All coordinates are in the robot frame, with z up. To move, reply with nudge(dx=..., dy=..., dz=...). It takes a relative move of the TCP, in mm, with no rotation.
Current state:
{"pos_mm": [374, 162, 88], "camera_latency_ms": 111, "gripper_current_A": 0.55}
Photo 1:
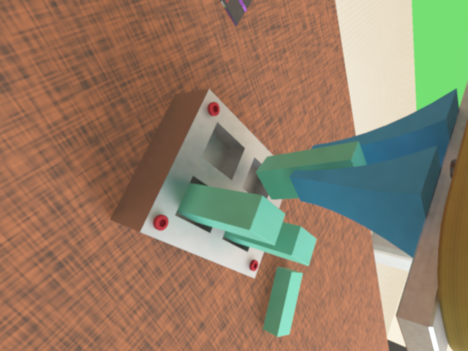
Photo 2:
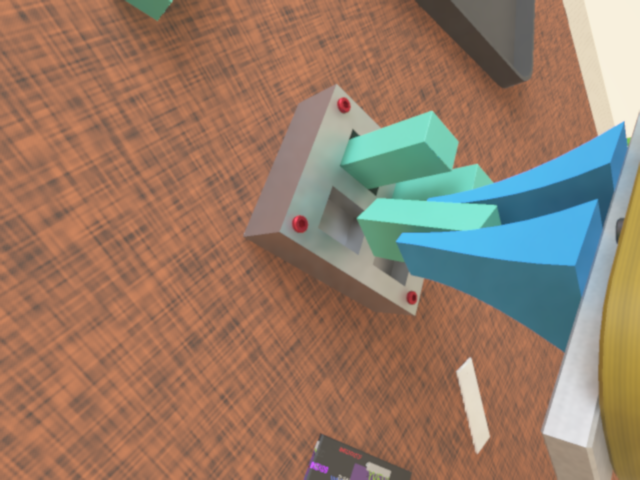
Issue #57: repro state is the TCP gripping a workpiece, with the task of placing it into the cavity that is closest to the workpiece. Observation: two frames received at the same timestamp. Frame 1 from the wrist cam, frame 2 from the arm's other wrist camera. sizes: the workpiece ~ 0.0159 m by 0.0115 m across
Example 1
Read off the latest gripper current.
0.55 A

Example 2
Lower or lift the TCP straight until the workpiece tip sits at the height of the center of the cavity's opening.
nudge(dx=0, dy=0, dz=-9)

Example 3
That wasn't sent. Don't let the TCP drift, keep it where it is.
nudge(dx=0, dy=0, dz=0)
